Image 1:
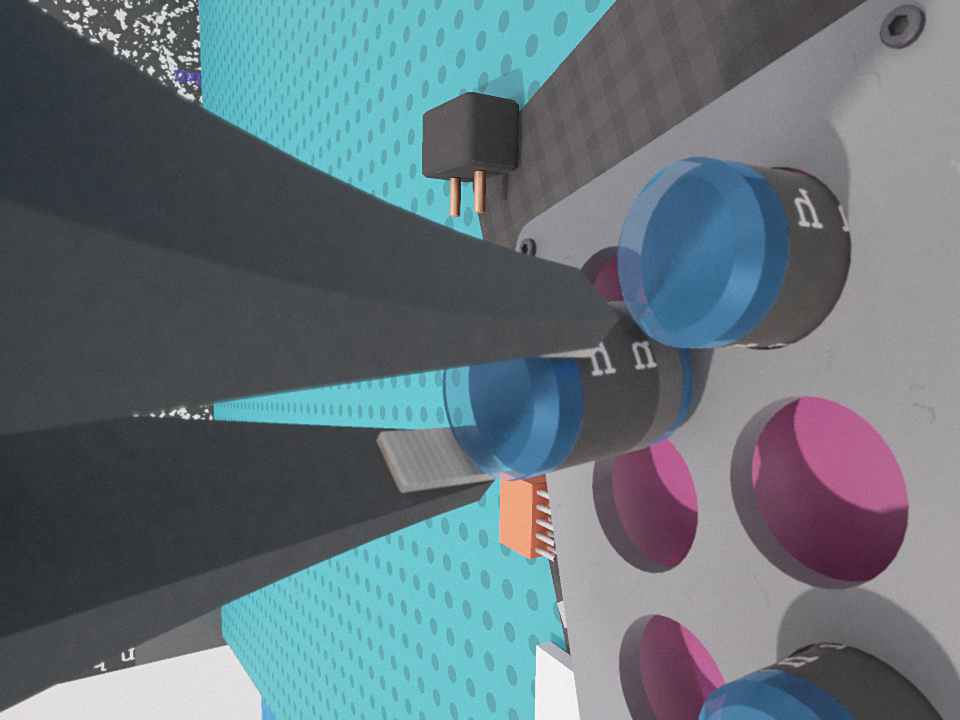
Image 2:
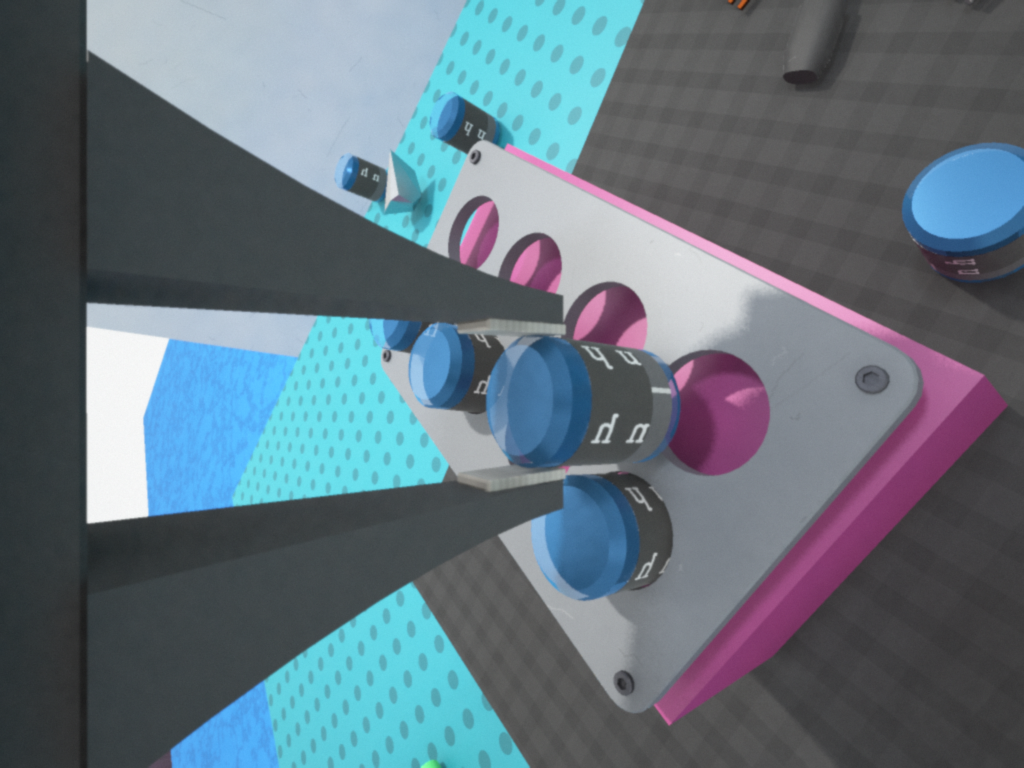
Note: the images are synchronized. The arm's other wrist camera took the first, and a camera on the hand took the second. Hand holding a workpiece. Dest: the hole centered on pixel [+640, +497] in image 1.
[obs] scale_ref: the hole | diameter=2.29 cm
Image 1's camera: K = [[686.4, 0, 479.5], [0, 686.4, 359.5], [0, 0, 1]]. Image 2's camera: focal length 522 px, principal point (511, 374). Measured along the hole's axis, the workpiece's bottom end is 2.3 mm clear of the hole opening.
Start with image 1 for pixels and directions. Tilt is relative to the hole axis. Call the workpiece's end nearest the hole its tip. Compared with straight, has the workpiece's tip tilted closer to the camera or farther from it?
Farther from the camera.
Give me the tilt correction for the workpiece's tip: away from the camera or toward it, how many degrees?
Toward the camera, 7°
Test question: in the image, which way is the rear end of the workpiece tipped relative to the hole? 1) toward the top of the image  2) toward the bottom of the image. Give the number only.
2
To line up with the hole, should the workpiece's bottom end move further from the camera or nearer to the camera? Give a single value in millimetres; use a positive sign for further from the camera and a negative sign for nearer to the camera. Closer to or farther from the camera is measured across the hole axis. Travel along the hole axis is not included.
6
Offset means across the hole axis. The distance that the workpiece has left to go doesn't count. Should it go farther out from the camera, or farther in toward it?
Farther out from the camera, 6 mm.
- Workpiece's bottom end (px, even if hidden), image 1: (638, 373)
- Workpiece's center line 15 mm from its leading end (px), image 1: (568, 383)
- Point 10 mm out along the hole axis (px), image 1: (590, 506)
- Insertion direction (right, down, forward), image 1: [0.86, -0.03, 0.52]
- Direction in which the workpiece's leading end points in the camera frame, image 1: [0.78, -0.08, 0.62]
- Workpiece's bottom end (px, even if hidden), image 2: (639, 405)
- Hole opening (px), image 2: (600, 333)
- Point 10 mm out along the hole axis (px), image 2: (571, 324)
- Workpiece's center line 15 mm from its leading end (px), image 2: (583, 403)
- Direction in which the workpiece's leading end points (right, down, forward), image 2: [0.80, 0.07, 0.59]
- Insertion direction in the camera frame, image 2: [0.72, 0.12, 0.69]
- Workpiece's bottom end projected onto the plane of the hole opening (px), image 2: (645, 406)
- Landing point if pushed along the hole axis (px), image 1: (649, 372)
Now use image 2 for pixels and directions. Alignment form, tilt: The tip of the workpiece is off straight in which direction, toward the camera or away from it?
The tip is off straight by 7° toward the camera.
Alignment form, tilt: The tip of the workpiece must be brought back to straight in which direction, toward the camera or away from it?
The tip must be brought back 7° away from the camera.
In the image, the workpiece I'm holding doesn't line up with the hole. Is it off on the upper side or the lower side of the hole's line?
lower
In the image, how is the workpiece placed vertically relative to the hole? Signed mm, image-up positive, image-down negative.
-13 mm
